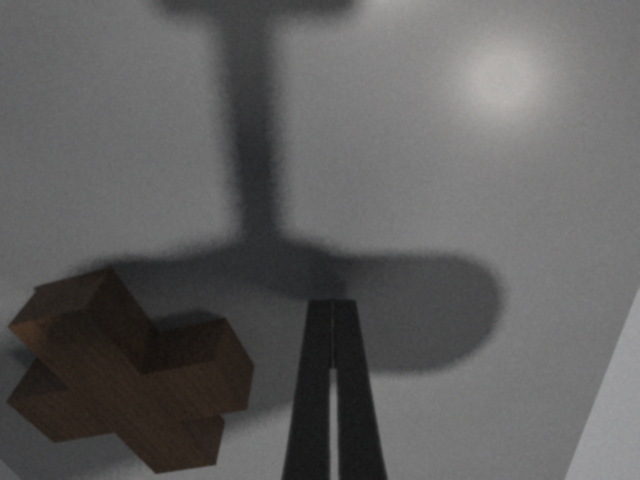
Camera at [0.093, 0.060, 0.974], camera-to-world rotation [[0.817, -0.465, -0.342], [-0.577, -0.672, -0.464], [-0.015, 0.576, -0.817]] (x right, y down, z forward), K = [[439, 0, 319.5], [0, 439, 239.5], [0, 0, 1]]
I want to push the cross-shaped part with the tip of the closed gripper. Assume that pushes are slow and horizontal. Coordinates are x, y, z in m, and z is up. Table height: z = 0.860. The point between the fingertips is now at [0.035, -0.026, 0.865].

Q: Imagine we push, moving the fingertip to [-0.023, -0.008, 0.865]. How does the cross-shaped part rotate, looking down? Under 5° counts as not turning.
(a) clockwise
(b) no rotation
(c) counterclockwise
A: c

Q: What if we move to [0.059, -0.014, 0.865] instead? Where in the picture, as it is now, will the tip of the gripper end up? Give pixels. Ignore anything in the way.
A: [375, 249]

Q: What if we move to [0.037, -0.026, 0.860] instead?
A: [337, 293]
